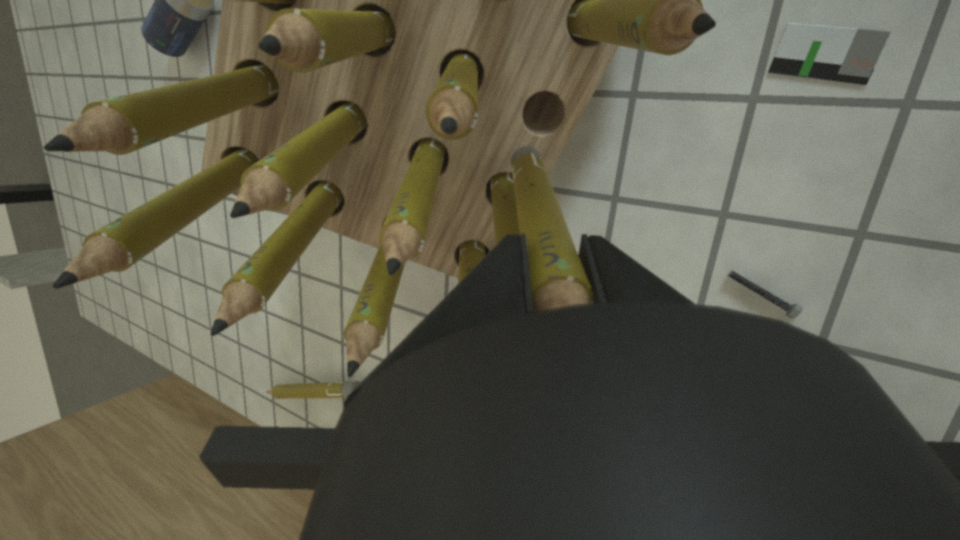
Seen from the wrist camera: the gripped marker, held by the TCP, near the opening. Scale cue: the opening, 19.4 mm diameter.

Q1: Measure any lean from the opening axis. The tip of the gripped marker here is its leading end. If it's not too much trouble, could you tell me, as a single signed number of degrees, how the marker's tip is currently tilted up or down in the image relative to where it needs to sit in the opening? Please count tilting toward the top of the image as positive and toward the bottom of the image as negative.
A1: -2°
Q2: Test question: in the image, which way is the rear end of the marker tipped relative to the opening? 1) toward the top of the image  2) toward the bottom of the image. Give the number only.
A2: 1
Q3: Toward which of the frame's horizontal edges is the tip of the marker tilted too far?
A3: Toward the bottom edge
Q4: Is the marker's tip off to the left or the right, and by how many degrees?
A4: The right, 2°
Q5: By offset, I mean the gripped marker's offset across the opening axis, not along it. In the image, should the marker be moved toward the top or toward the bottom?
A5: Top
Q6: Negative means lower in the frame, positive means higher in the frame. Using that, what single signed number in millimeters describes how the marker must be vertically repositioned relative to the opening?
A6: +18.3 mm
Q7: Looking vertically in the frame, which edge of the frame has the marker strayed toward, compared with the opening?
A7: The bottom edge
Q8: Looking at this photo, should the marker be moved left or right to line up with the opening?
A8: It should be moved right.
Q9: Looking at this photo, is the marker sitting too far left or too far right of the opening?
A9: It's sitting too far left.
